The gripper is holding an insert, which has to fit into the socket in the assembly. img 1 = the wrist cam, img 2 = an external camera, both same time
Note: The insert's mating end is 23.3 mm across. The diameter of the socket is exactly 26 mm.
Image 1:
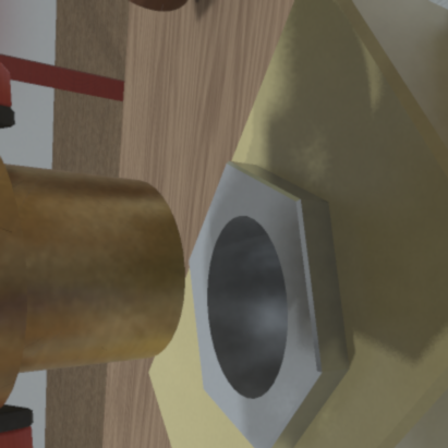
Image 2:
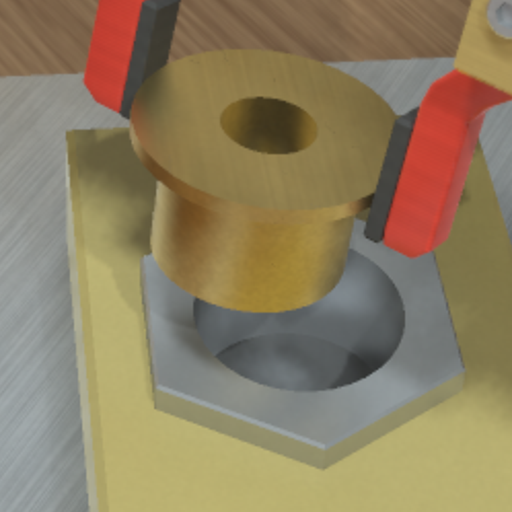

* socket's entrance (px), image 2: (299, 311)
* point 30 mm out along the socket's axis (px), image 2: (316, 128)
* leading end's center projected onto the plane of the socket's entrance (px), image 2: (243, 313)
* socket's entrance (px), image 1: (243, 307)

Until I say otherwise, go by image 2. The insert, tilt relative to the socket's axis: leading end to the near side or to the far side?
near side

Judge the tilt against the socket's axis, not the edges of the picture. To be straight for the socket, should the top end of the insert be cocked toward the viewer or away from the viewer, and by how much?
Toward the viewer, 7°
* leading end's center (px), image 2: (248, 248)
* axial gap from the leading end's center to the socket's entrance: 11.2 mm

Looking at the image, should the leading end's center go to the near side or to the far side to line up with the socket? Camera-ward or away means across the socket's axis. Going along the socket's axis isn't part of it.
far side

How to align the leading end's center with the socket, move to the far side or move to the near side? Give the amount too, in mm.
far side, 1.2 mm
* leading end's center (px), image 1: (137, 270)
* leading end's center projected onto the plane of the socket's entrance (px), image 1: (229, 270)

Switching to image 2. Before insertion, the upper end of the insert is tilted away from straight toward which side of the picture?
Right

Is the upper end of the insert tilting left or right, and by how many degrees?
Right, 4 degrees
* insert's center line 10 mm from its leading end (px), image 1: (39, 269)
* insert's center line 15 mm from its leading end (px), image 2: (265, 146)

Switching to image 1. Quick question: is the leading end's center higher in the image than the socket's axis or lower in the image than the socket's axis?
higher

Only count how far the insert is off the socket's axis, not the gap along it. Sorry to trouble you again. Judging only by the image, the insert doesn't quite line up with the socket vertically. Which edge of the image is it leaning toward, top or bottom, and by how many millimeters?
Top, 5.4 mm
